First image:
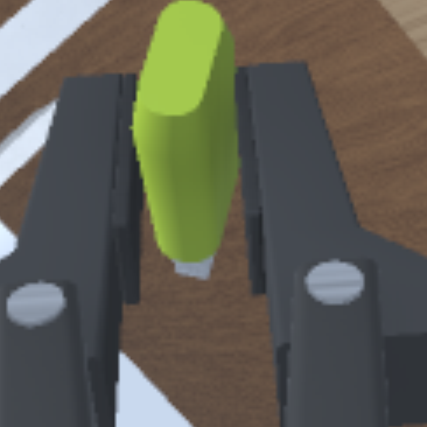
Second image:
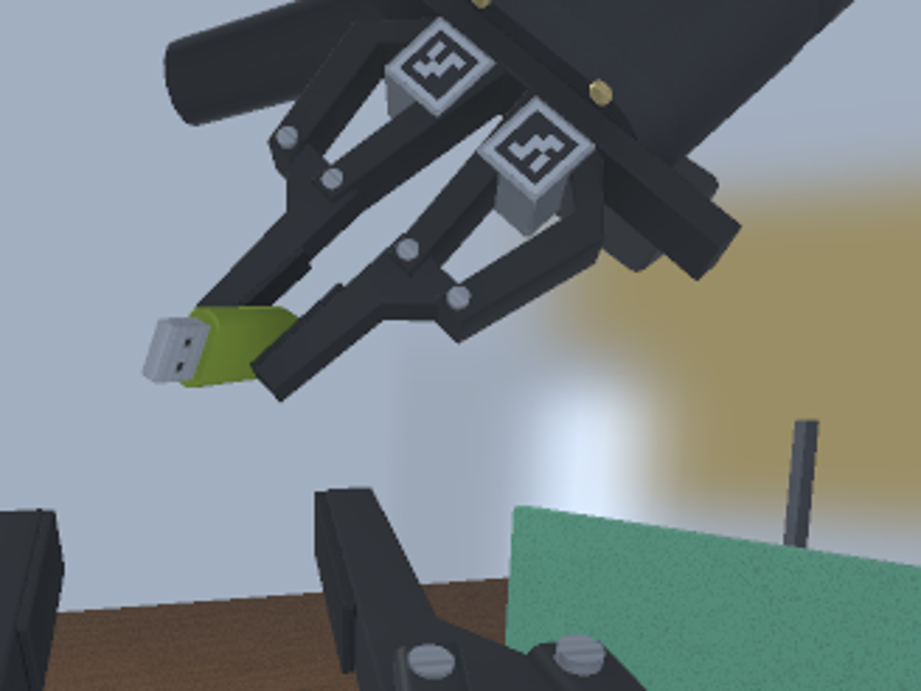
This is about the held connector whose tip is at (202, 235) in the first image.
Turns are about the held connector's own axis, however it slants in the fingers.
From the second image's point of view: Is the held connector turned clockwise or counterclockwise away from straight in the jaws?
Counterclockwise

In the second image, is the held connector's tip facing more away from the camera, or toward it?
Toward

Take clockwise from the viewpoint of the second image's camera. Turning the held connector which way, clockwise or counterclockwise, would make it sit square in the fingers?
Clockwise
